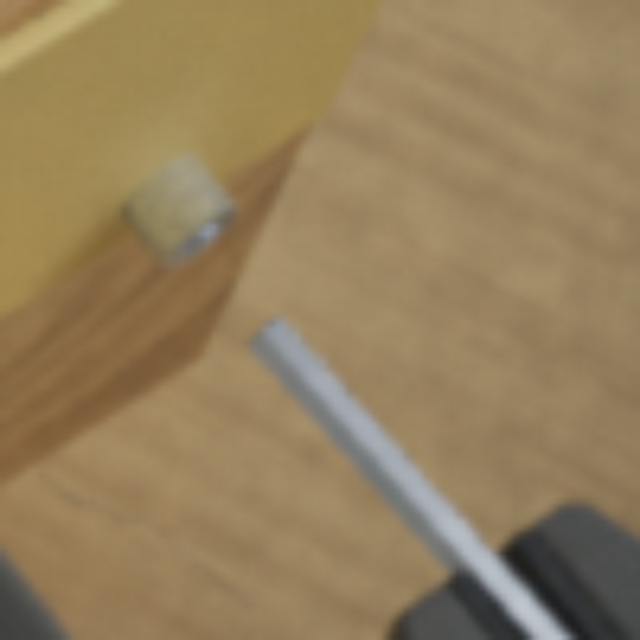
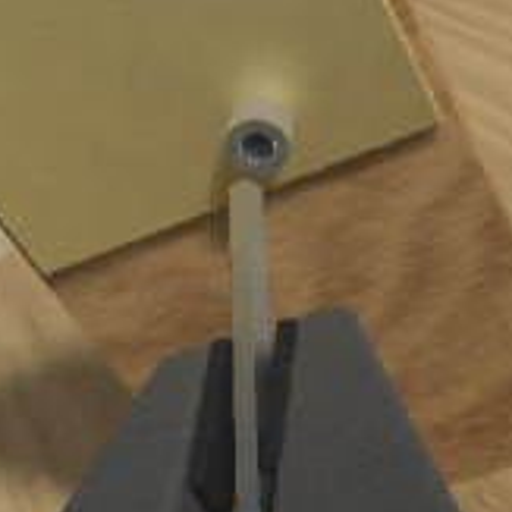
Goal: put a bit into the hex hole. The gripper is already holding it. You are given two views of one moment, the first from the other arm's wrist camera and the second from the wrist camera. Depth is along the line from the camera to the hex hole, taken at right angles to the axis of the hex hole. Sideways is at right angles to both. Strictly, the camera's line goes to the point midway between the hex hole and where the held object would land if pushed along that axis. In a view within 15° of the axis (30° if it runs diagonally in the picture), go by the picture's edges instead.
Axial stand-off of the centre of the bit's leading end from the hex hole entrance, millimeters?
10 mm

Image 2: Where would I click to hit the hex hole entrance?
(257, 148)

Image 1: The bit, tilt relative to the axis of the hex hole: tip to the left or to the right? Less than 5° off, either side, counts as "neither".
neither

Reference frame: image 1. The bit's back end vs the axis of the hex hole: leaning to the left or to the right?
right

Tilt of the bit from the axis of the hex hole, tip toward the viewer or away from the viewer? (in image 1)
toward

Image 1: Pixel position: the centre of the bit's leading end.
(263, 329)

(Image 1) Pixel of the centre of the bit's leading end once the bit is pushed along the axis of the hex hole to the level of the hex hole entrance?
(194, 242)

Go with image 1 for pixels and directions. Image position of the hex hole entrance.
(200, 238)

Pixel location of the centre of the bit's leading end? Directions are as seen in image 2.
(245, 192)

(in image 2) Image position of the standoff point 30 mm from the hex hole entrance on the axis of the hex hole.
(233, 286)

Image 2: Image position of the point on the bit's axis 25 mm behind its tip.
(249, 321)

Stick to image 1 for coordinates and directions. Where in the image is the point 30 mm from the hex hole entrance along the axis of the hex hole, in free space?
(400, 494)

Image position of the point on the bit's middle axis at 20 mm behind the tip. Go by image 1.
(410, 495)

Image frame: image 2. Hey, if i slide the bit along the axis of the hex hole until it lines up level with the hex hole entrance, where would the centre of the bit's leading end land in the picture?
(252, 149)

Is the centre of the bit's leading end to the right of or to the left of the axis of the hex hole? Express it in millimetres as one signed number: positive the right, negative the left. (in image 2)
-1
